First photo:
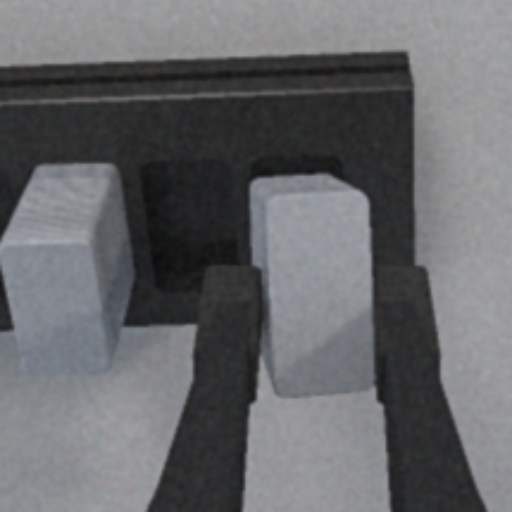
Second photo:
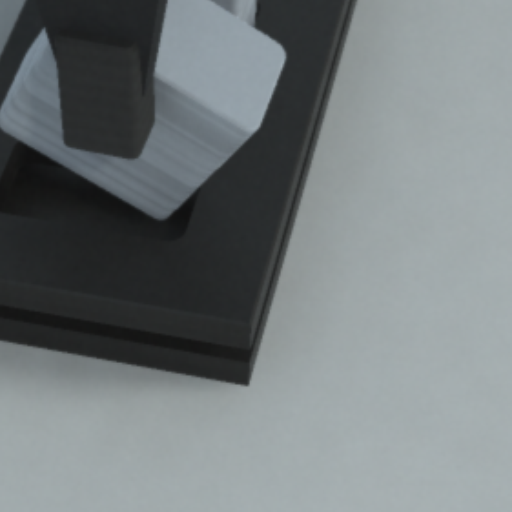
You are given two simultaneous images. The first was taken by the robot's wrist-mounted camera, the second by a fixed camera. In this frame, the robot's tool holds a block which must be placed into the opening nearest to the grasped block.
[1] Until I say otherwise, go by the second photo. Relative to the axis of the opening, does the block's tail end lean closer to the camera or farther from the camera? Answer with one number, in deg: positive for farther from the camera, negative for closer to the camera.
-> -20.4

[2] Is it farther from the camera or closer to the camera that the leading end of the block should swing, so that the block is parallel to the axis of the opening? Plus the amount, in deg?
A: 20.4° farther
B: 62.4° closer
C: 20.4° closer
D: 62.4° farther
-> C

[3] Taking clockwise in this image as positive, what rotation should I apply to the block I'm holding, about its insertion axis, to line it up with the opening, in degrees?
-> -2.5°

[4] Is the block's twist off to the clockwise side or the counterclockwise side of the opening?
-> clockwise

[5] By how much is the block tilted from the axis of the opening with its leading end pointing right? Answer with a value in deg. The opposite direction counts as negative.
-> -24.0

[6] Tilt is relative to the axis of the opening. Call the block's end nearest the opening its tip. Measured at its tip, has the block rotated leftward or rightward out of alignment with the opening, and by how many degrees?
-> Leftward, 24.0°

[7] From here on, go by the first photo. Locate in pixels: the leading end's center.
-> [295, 258]

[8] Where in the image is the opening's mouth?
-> [299, 224]

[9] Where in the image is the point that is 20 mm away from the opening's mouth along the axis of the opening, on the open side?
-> [297, 305]

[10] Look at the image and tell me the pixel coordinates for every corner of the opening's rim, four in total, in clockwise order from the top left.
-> [249, 157], [342, 154], [347, 286], [260, 289]

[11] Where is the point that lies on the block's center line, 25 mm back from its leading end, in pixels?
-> [319, 289]

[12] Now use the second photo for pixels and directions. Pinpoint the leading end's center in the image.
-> [97, 135]

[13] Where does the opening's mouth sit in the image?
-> [98, 187]

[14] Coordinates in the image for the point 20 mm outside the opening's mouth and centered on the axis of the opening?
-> [90, 77]

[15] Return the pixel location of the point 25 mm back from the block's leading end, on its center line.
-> [173, 44]

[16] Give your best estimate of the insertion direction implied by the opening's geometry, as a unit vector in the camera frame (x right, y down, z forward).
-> [0.02, 0.56, 0.83]

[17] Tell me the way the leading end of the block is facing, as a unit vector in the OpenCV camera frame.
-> [-0.41, 0.25, 0.88]

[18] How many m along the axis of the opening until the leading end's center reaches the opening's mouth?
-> 0.0093 m

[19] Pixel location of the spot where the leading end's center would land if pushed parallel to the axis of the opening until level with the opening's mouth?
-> [100, 185]

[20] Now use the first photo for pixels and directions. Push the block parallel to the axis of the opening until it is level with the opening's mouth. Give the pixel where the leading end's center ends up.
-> [296, 223]
